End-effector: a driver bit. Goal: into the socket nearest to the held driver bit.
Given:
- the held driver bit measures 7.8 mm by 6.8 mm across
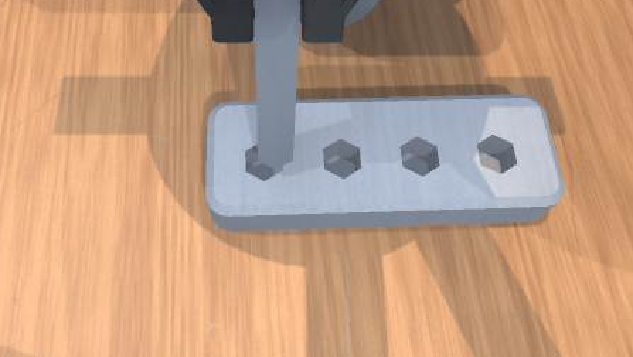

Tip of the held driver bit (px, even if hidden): (275, 153)
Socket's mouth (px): (263, 160)
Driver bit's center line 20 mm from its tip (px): (276, 85)
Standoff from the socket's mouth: 2 mm
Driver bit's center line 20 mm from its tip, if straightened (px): (275, 110)
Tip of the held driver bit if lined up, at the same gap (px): (263, 156)
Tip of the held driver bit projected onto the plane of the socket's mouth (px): (275, 157)
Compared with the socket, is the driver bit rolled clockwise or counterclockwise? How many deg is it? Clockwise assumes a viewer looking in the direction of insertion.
2 deg clockwise
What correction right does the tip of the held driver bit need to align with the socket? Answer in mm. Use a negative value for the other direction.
-2
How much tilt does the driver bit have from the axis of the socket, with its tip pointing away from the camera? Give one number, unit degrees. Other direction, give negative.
-14
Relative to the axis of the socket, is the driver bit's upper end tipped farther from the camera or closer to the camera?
Farther
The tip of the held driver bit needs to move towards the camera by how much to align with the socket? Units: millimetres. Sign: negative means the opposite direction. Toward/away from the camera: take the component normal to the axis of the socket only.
1
